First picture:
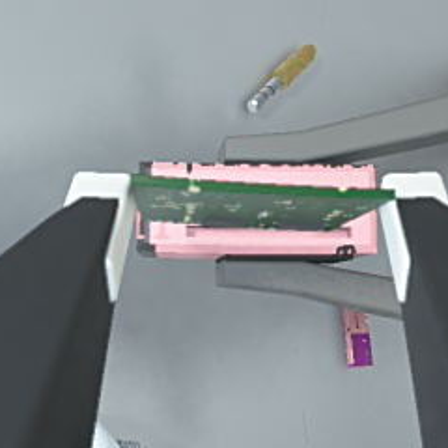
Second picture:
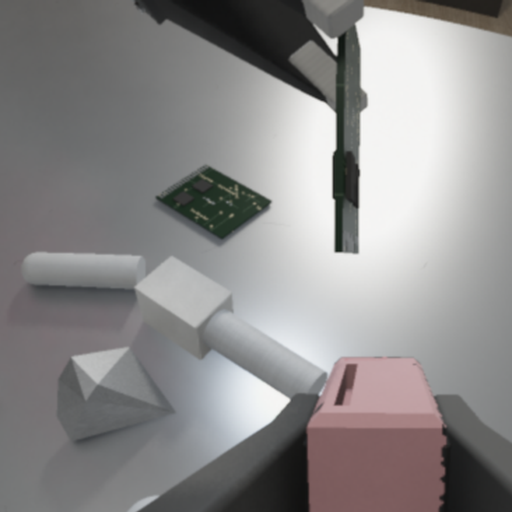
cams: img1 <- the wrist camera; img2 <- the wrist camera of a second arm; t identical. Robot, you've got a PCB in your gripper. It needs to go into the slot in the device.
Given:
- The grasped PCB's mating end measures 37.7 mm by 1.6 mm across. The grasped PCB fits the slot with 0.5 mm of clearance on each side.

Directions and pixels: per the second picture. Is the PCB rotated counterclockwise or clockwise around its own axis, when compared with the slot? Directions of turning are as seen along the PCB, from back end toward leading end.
clockwise
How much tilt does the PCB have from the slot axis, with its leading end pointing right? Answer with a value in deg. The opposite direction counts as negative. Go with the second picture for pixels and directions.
0
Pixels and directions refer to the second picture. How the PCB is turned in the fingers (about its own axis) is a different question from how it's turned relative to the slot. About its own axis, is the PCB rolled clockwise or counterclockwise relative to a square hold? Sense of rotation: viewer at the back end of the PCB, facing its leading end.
clockwise
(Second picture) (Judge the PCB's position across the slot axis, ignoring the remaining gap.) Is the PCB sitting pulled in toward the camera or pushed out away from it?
Pushed out away from the camera, 9.6 mm.
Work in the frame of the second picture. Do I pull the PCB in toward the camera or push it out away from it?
Pull it in toward the camera, 9.6 mm.
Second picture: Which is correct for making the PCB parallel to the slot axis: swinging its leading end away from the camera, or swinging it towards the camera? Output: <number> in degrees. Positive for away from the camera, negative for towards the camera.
0
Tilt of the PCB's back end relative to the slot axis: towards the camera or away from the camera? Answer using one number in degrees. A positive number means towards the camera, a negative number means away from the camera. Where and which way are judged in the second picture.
0
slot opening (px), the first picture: (269, 232)
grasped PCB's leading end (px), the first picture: (236, 223)
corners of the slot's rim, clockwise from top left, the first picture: (186, 225), (351, 226), (352, 237), (185, 236)
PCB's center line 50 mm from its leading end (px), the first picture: (263, 189)
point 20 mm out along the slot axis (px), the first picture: (280, 224)
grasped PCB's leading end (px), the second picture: (348, 253)
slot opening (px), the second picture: (347, 381)
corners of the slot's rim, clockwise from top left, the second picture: (346, 363), (357, 363), (349, 405), (333, 405)
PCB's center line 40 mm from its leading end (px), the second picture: (350, 68)
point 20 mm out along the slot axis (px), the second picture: (347, 278)
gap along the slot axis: 24.8 mm
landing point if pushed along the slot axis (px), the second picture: (348, 371)
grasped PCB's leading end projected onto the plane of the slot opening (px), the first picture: (228, 233)
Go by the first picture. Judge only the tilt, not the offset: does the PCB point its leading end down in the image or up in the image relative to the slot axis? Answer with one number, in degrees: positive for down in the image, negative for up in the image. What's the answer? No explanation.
0
